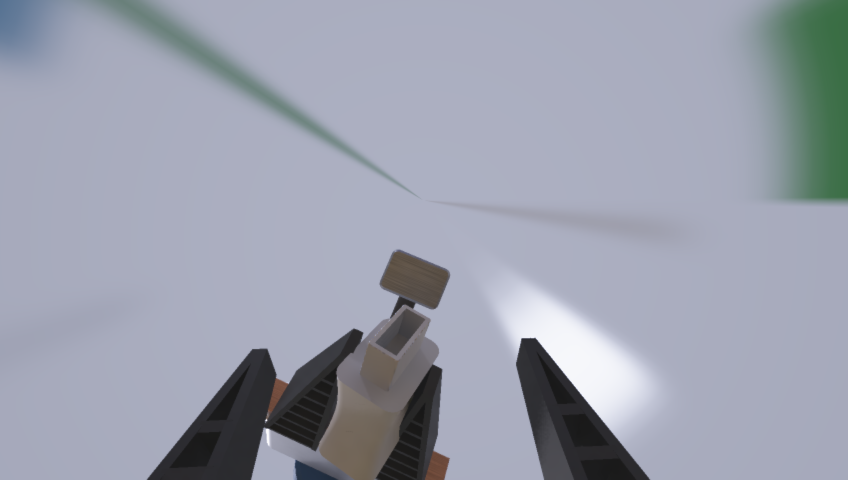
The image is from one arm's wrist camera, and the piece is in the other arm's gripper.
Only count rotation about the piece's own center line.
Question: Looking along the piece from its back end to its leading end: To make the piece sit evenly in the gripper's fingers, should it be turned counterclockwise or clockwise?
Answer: clockwise

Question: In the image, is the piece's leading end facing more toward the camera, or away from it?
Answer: toward
